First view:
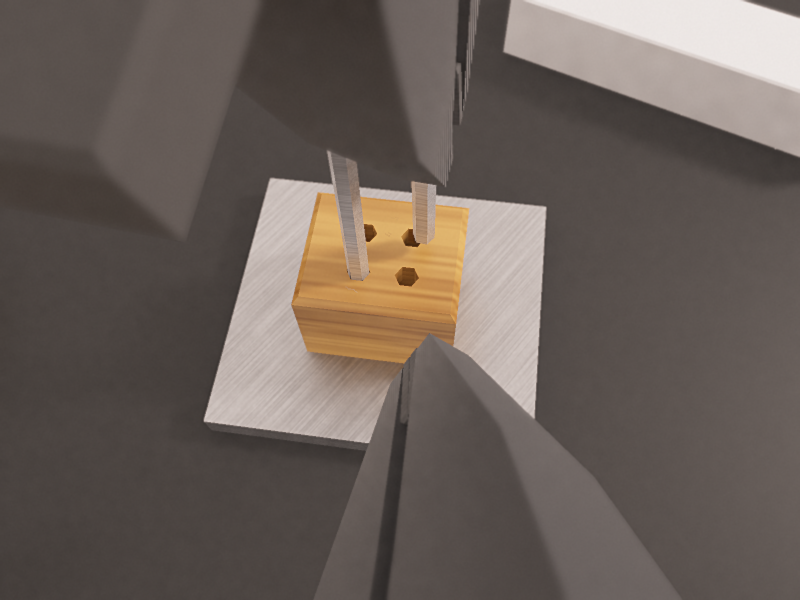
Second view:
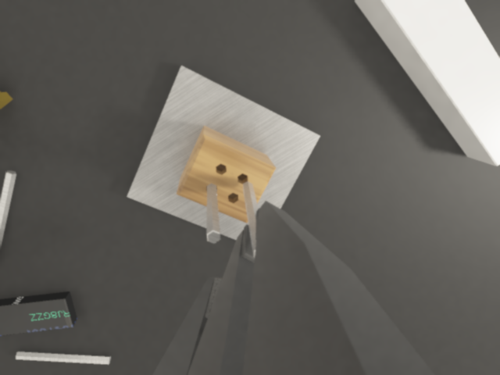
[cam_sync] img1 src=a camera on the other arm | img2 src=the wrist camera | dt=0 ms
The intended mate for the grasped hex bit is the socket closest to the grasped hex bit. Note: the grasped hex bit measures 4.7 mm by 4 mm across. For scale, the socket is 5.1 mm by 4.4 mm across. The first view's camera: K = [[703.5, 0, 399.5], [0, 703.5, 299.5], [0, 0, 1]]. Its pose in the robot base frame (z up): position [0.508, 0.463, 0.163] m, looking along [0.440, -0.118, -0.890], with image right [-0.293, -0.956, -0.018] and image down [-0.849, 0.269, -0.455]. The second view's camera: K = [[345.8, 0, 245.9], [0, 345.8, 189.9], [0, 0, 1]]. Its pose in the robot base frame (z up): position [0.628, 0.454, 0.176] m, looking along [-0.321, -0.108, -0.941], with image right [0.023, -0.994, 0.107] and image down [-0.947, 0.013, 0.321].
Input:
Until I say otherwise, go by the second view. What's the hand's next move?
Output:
Tilt the grasped hex bit's back end 3° to the right and 3° toward the viewer, pivoting on its tip. Roll it 6° anticlockwise, as seen from its back end. Move the grasped hex bit 0.09 cm to the left and 0.27 cm toward the viewer. Then guide it straight in.
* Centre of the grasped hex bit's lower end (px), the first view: (423, 235)
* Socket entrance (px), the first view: (412, 237)
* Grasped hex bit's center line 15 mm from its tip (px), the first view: (423, 199)
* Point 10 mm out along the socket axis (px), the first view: (412, 211)
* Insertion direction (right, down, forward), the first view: [0.02, 0.45, 0.89]
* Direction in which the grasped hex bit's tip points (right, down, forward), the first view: [0.03, 0.39, 0.92]
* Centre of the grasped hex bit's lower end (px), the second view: (247, 186)
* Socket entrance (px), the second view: (242, 178)
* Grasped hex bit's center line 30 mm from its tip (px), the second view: (254, 218)
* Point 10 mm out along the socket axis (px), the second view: (245, 186)
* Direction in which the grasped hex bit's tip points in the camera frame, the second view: [-0.07, -0.39, 0.92]
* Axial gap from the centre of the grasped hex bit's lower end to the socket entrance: 0.33 cm
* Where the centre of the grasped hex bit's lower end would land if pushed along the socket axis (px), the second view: (246, 183)
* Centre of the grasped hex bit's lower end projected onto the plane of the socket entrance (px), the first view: (423, 244)
